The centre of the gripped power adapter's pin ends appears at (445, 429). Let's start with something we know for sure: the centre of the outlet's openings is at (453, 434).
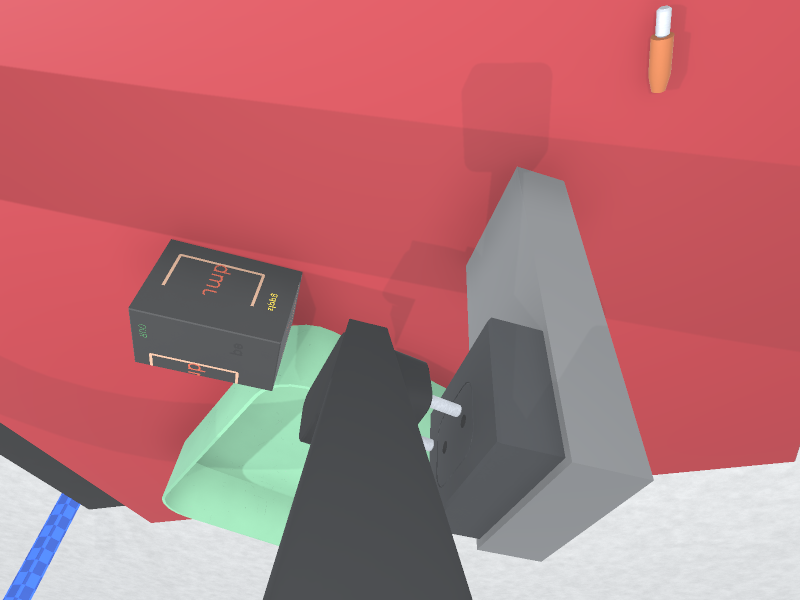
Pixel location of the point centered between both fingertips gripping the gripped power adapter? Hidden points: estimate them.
(348, 386)

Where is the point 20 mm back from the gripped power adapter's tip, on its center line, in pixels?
(395, 411)

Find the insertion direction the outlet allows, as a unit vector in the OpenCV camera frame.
[0.96, 0.25, 0.15]

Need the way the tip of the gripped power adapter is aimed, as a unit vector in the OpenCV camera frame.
[0.88, 0.37, 0.29]

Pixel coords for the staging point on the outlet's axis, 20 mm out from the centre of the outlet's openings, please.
(401, 423)

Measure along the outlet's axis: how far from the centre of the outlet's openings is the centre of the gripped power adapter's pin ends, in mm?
5.1 mm

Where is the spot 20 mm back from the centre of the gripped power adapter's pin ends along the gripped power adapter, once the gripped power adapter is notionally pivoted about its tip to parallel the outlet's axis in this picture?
(391, 417)

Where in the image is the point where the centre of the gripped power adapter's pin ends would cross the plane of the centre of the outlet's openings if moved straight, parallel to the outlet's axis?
(458, 432)

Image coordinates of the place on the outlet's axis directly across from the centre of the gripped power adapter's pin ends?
(440, 431)

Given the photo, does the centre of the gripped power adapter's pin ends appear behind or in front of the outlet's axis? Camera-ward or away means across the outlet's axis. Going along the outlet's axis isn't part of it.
In front

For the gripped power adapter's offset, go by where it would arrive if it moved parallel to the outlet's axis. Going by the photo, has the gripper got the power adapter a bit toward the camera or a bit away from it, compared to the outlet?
A bit toward the camera, 4.9 mm.

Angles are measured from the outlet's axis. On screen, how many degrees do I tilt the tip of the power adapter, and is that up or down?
6°, up

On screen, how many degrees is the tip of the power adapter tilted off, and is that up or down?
6°, down

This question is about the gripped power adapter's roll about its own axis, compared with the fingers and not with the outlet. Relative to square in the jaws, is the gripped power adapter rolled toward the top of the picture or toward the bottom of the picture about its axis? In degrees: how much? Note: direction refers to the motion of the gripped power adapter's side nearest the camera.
4 deg down

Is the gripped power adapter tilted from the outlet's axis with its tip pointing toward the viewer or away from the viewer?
Away

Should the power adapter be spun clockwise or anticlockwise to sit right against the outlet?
clockwise

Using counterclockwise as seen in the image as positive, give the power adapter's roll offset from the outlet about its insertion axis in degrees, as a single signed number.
13

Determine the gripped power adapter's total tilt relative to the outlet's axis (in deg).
12
